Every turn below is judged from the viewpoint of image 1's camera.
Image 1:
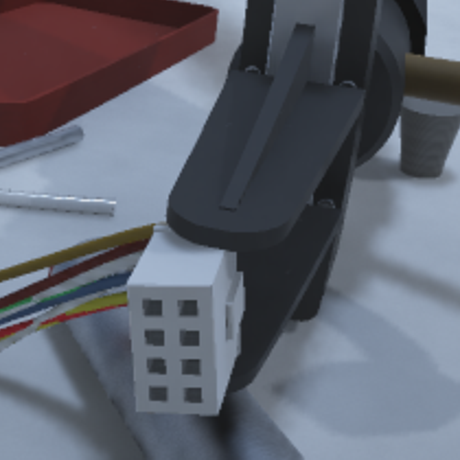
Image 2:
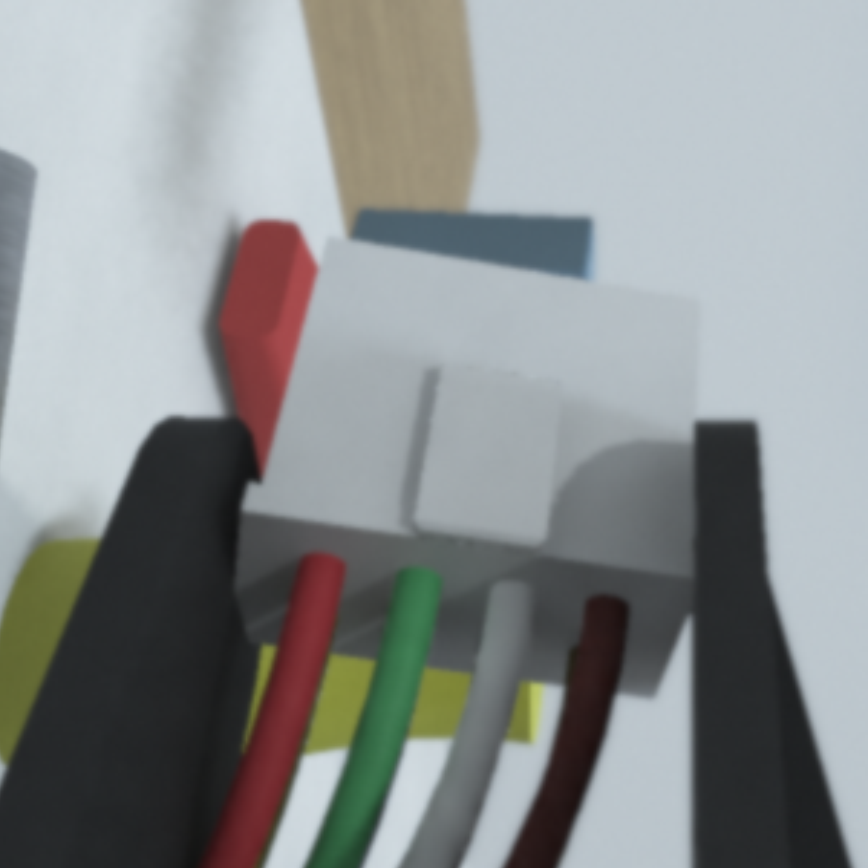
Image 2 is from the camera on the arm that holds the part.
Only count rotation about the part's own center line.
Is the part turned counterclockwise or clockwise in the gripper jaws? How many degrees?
12 degrees counterclockwise
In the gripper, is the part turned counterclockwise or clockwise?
Counterclockwise
